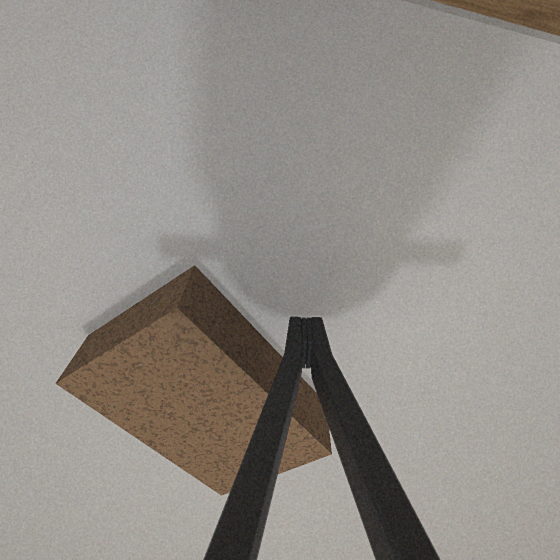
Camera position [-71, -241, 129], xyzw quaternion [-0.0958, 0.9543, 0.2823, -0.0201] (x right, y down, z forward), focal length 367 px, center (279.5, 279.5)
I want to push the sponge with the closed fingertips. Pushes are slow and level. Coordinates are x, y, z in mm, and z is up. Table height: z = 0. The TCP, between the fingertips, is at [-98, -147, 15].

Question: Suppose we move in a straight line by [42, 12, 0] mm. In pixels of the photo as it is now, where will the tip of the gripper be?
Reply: [198, 335]

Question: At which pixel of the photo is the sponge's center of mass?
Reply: [209, 394]

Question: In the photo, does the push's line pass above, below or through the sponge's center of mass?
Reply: Above it

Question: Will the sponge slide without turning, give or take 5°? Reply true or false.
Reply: false

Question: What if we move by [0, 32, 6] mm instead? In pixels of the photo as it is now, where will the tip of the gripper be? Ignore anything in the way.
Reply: [288, 394]

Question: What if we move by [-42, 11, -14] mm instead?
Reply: [386, 343]

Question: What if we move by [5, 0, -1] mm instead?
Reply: [291, 326]
